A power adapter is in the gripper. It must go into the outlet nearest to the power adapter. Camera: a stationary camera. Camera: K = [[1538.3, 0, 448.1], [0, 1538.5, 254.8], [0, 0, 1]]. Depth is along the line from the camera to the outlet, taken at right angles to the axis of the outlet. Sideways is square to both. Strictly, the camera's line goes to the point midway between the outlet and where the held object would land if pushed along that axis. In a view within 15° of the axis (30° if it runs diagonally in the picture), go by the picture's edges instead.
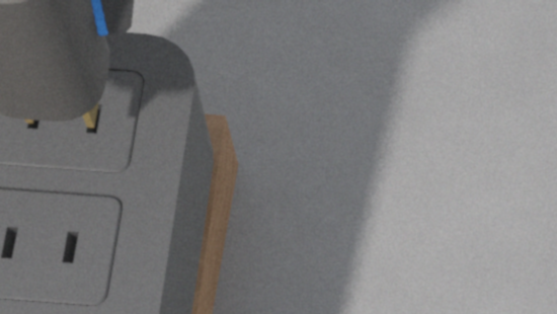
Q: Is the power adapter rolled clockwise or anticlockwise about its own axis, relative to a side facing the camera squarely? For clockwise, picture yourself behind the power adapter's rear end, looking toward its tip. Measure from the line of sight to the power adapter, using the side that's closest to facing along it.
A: Clockwise
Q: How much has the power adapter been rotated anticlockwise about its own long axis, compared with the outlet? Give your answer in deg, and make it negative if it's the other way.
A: 0
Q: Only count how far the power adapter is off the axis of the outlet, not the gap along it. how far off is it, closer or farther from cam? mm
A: closer, 4.9 mm
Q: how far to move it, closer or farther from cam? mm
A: farther, 4.9 mm
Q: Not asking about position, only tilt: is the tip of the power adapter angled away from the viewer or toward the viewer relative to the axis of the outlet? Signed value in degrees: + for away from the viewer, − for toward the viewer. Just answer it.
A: 0
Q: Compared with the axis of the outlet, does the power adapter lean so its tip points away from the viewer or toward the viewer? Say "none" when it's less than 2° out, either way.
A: none
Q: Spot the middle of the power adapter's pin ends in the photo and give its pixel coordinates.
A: (63, 112)
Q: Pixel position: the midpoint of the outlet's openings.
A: (64, 116)
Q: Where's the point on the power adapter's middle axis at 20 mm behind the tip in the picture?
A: (42, 63)
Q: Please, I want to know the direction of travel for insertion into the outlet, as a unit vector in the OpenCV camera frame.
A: [-0.03, 0.40, 0.92]
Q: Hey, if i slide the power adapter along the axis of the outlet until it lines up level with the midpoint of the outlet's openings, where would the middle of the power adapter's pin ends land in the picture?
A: (72, 134)
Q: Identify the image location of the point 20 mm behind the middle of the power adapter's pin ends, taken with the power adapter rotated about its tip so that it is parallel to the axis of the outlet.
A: (42, 63)
